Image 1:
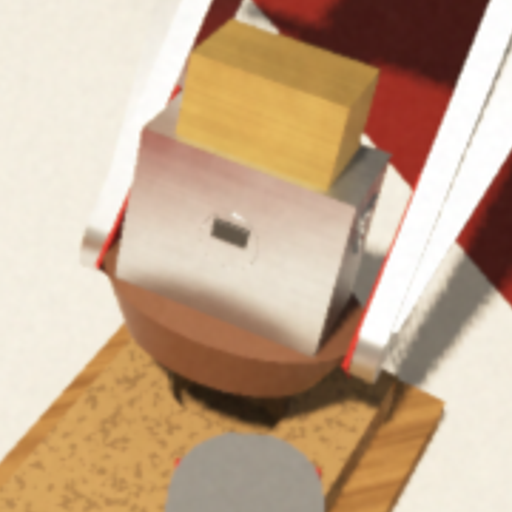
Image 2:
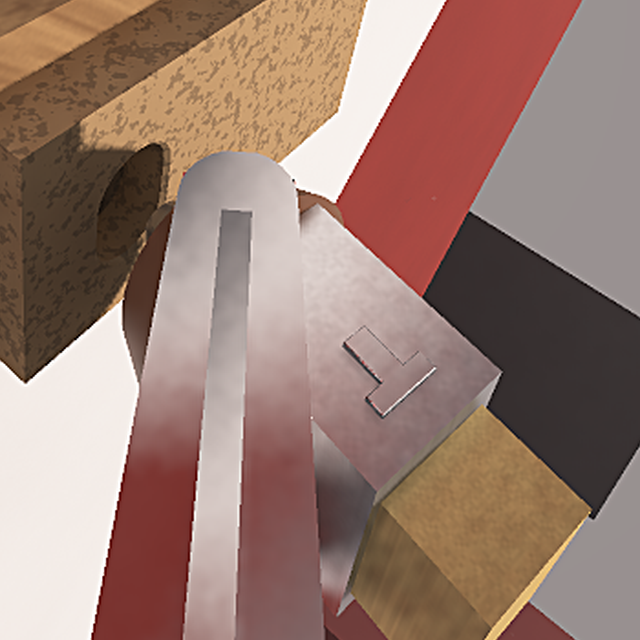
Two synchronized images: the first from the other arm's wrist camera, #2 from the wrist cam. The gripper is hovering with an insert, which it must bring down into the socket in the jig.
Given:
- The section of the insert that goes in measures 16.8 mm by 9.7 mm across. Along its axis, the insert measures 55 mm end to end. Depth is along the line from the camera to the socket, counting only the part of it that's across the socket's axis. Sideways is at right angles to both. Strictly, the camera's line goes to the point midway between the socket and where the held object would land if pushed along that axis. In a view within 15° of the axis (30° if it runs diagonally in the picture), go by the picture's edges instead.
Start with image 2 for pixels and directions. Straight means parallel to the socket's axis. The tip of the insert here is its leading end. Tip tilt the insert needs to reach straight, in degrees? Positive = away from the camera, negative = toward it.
-7°
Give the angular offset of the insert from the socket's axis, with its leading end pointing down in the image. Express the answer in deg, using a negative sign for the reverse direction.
-9
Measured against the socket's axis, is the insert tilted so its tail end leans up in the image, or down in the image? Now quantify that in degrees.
down, 9 deg
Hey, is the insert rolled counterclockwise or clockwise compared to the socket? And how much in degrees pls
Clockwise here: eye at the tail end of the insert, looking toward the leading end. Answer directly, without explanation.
counterclockwise, 6 deg
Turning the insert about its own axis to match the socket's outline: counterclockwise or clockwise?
clockwise
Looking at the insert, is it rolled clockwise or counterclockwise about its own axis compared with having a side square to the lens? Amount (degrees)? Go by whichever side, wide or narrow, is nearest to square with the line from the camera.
clockwise, 23 deg
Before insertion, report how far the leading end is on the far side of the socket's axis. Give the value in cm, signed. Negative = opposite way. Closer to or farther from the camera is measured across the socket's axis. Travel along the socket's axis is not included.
0.26
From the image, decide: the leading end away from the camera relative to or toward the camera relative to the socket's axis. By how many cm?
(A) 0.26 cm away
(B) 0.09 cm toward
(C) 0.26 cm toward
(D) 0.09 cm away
A
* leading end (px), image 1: [214, 375]
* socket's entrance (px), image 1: [228, 392]
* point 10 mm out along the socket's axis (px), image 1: [233, 349]
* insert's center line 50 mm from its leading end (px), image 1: [280, 92]
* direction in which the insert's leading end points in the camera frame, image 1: [-0.20, 0.84, 0.50]
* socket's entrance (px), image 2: [134, 205]
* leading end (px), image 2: [164, 228]
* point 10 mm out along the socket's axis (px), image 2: [193, 250]
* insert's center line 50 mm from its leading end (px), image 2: [473, 566]
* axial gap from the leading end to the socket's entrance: 0.41 cm
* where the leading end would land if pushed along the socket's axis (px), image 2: [140, 210]
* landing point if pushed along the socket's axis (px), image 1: [212, 392]
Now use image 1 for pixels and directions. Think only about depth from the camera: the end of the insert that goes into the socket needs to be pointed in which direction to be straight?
Away from the camera
